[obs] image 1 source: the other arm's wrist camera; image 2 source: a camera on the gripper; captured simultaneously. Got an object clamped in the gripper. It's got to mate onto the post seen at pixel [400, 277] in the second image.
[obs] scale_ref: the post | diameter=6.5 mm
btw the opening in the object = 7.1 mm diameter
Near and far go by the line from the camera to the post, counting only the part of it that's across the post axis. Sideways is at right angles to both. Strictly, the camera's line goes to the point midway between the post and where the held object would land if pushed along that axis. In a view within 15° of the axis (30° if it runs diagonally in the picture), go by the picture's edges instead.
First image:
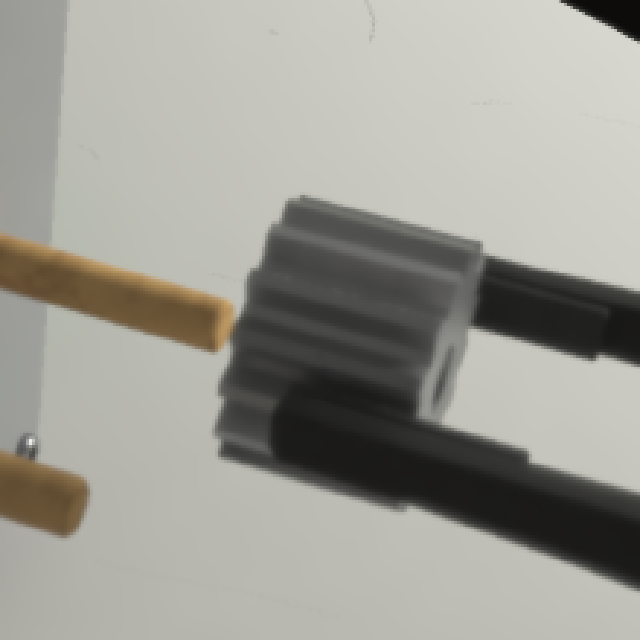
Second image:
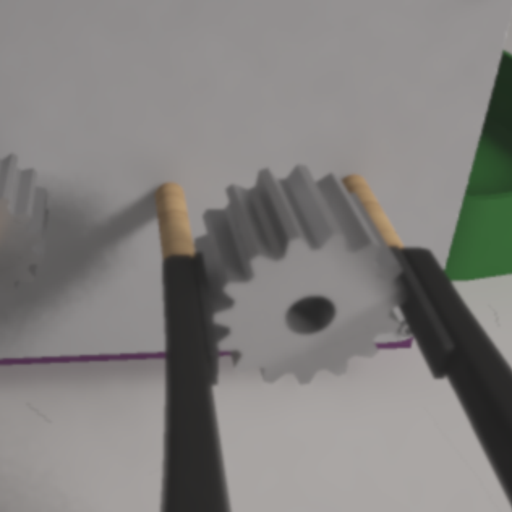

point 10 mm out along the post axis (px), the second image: x=419, y=311
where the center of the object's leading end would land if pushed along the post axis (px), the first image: x=148, y=294
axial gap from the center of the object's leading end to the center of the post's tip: 12 mm
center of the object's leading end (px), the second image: x=279, y=240

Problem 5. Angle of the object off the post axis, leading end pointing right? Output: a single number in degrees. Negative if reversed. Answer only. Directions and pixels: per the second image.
-2

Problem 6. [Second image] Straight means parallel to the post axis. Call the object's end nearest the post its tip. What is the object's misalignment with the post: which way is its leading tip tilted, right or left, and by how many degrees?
Left, 2 degrees
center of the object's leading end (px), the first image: x=262, y=328
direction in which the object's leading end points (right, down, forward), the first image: [-0.92, -0.29, 0.25]

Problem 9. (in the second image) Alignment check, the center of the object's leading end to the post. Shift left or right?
right
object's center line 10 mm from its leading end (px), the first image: x=359, y=356
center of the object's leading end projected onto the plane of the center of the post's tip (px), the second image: x=265, y=200

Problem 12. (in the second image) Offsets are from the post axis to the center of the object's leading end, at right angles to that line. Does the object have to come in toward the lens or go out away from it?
out

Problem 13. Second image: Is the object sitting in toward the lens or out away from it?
in
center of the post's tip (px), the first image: x=225, y=327
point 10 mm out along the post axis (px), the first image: x=306, y=352
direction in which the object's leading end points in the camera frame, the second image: [-0.06, -0.59, 0.81]
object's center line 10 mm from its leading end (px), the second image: x=295, y=278

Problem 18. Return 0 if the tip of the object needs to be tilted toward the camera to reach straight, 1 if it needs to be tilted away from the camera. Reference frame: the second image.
1

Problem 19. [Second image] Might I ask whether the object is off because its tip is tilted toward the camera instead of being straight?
Yes

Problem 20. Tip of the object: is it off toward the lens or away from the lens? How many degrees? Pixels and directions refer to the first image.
Toward the lens, 2°

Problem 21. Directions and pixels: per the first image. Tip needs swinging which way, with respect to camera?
Away from the camera.
